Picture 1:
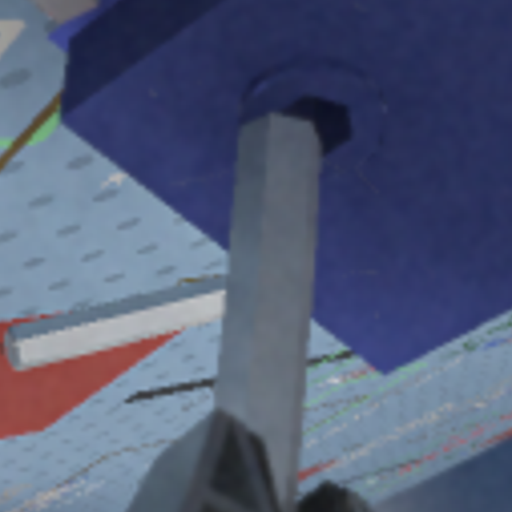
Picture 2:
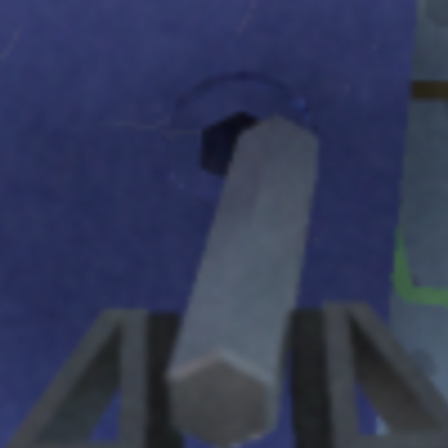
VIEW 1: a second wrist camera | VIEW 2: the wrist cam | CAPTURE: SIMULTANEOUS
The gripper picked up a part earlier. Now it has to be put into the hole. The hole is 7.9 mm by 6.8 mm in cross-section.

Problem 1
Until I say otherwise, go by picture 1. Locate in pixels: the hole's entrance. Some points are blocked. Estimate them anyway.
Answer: (313, 126)
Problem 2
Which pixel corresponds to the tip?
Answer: (280, 133)
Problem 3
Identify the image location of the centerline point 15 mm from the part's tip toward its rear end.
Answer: (269, 285)
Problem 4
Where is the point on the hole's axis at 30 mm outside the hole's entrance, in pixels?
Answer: (322, 397)
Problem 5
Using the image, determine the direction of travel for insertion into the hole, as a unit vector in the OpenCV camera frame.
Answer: [0.16, -0.71, 0.69]
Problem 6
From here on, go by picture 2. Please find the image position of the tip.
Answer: (277, 153)
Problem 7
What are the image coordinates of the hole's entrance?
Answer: (239, 149)
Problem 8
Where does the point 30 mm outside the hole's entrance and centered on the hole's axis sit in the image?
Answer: (253, 376)
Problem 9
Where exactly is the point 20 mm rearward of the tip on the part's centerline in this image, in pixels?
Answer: (256, 249)
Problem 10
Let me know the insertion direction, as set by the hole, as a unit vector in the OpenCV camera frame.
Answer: [-0.03, -0.42, 0.91]
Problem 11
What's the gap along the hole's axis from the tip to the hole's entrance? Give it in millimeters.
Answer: 2.5 mm
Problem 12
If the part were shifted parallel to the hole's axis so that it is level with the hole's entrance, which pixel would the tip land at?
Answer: (276, 137)
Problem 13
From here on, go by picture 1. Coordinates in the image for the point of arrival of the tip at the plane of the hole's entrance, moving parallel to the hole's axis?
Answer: (280, 113)
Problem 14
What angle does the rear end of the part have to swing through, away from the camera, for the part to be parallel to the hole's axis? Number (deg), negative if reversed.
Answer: -13.9
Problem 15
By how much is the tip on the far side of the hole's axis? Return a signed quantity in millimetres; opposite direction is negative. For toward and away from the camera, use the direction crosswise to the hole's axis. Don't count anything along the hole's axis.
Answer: -1.7
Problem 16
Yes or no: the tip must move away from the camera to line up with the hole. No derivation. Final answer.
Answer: Yes
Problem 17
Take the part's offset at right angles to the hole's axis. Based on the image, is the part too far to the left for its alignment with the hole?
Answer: Yes
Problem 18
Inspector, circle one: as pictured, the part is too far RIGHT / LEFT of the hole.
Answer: Left
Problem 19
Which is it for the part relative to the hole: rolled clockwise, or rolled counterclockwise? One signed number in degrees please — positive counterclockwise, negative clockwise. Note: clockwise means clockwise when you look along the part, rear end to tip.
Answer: 2.7
